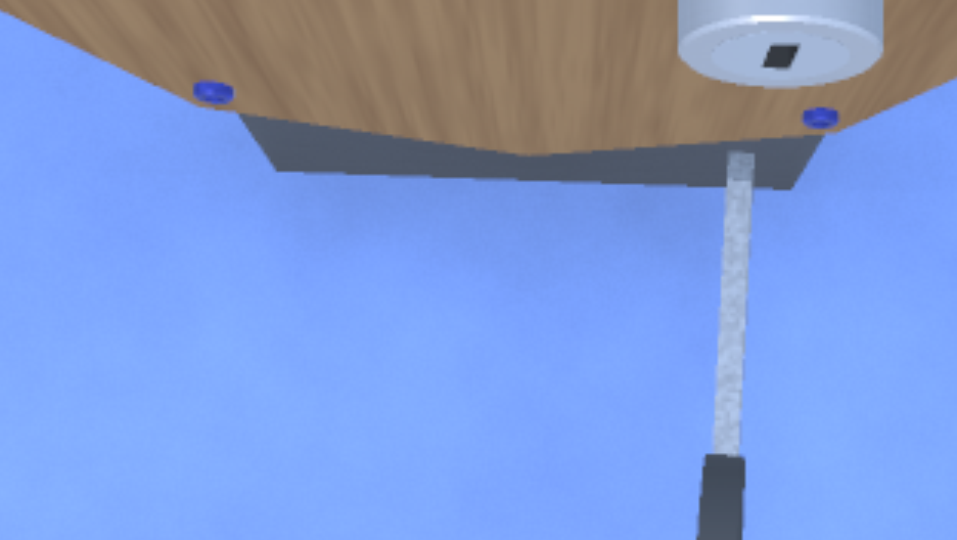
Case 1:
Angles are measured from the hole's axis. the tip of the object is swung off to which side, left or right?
right
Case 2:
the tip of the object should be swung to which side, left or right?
left
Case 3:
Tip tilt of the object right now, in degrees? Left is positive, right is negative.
-3°
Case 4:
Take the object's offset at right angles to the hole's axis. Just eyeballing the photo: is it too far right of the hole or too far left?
It's too far left.
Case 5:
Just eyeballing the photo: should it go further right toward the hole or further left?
It should go further right.
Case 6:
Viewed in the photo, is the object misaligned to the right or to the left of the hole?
Left
